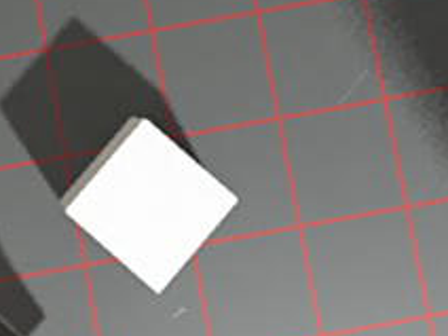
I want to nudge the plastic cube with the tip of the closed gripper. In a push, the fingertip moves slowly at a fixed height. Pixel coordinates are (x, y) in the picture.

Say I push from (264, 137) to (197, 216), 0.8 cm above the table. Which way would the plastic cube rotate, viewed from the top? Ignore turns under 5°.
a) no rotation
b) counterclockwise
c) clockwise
c
